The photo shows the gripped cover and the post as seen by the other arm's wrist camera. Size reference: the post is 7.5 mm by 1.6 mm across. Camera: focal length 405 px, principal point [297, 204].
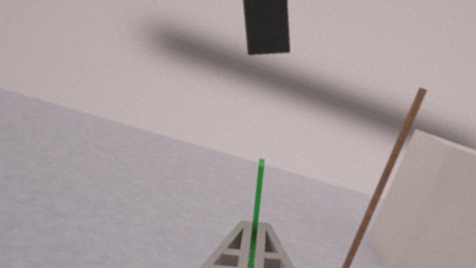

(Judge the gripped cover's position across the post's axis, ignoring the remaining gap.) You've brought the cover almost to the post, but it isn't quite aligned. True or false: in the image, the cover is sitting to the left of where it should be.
True

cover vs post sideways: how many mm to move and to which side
1 mm, right

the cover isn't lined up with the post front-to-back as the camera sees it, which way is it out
forward, toward the camera

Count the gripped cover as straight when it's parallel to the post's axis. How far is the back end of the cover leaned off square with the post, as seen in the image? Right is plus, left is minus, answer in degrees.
-11°

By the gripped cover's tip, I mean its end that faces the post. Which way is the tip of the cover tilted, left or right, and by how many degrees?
Right, 11 degrees

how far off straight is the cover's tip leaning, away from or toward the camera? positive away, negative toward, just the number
-2°

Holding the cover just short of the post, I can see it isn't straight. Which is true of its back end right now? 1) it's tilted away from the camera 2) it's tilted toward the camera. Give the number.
1

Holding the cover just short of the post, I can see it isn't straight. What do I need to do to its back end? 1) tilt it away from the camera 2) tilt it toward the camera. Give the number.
2
